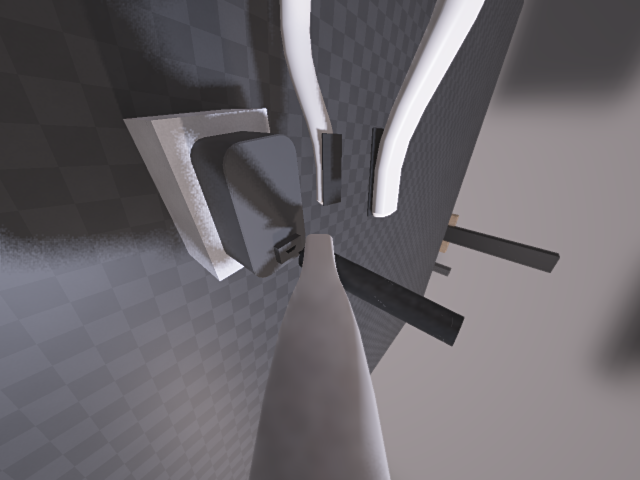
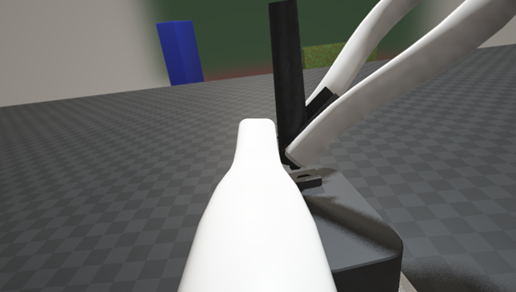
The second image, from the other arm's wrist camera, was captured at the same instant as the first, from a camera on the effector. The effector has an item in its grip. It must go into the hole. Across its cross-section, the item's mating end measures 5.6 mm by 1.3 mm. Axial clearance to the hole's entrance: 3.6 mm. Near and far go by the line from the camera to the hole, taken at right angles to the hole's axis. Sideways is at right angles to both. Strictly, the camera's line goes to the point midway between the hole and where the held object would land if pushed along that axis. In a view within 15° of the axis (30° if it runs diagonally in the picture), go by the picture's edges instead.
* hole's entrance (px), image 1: (291, 249)
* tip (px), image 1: (300, 251)
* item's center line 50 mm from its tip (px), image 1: (394, 299)
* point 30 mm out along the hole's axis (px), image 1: (339, 274)
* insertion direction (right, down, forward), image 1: [-0.75, -0.33, 0.57]
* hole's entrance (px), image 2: (303, 175)
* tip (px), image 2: (295, 169)
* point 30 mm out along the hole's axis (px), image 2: (299, 116)
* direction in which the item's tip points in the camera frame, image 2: [0.12, 0.91, 0.40]
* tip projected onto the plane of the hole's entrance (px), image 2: (296, 175)
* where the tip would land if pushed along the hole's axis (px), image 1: (296, 249)
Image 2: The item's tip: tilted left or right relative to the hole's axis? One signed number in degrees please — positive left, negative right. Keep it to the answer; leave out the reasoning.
0
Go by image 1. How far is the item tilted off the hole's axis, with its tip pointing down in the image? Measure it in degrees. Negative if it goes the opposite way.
0
